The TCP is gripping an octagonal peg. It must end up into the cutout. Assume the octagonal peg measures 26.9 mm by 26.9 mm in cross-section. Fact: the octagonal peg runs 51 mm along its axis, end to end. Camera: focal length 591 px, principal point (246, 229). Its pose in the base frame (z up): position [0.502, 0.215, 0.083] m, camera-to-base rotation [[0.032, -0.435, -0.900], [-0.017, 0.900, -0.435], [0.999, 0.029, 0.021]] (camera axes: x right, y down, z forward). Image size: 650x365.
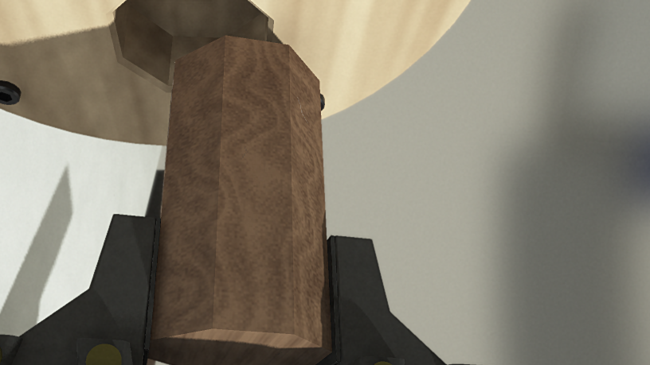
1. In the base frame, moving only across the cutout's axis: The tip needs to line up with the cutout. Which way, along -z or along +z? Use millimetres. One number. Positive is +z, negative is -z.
-10.0
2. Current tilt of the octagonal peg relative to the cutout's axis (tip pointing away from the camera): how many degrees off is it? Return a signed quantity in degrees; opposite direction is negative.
0
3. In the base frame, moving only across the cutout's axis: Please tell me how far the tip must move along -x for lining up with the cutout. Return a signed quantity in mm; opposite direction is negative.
-4.1
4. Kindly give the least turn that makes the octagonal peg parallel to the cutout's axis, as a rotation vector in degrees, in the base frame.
[0, 0, 0]
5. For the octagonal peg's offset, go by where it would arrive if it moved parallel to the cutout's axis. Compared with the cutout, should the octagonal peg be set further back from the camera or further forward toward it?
Further forward
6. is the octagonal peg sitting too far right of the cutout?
yes
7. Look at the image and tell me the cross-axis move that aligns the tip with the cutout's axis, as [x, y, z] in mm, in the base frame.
[4.1, 0.0, -10.0]
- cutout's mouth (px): (192, 42)
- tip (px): (243, 89)
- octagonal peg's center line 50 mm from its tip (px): (237, 347)
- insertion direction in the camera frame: [0.02, -0.90, 0.44]
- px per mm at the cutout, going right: 5.3
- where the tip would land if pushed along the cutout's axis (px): (244, 59)
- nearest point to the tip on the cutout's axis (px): (189, 73)
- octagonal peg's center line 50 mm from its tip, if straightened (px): (237, 347)
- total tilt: 0°
